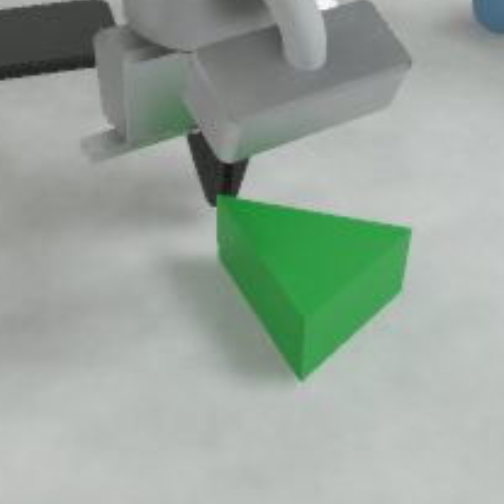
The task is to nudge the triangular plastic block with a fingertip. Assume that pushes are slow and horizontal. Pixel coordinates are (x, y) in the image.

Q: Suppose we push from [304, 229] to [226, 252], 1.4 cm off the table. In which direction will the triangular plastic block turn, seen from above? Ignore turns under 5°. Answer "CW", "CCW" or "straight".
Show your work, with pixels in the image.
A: In the image, it goes mostly left.
The center of mass is at [307, 276]. Projected to the push's height, it's at [307, 283].
The push's line passes above the center of mass.
Pushing left, above the center of mass, turns it counterclockwise.
Answer: CCW
